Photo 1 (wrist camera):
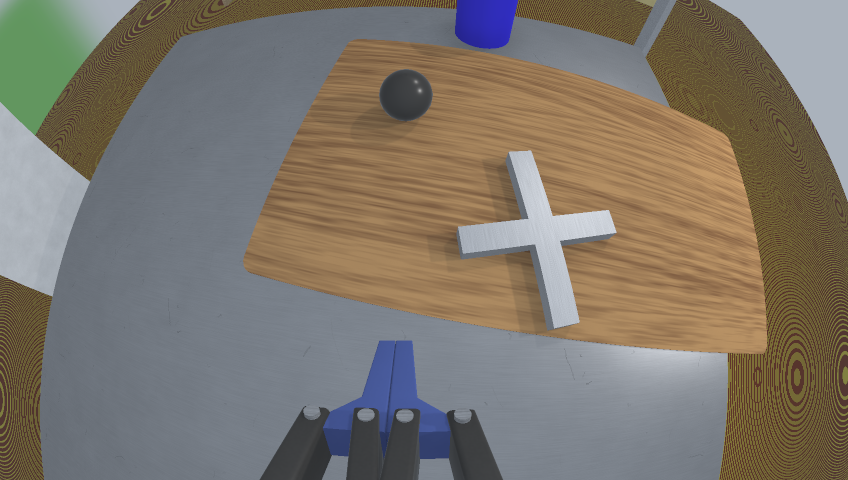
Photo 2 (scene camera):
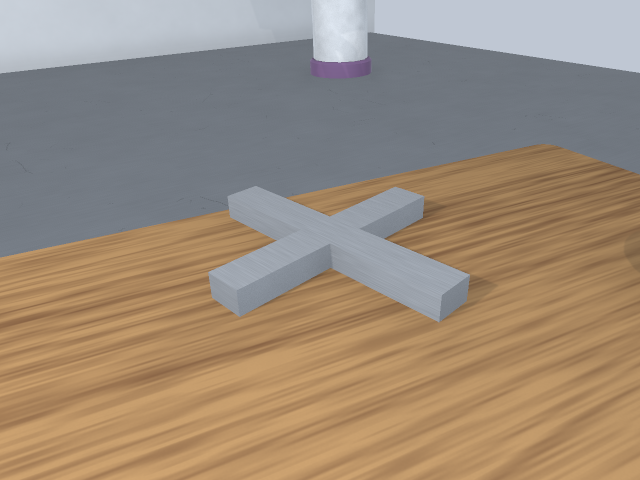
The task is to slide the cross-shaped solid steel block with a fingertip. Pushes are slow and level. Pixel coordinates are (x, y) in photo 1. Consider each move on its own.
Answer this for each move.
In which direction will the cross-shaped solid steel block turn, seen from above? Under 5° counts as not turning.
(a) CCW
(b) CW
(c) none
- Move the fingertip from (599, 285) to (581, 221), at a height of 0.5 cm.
a
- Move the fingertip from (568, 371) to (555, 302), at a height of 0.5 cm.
c
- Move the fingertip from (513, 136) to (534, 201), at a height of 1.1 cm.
c
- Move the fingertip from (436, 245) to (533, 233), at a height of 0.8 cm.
c
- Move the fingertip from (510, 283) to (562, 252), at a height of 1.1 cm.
a
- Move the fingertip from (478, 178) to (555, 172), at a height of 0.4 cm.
b
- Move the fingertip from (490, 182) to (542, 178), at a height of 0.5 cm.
b
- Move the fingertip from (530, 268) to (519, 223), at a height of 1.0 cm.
b
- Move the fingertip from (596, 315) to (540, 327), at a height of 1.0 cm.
b
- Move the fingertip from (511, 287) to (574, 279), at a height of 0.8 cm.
a
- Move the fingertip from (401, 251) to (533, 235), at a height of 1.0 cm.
c
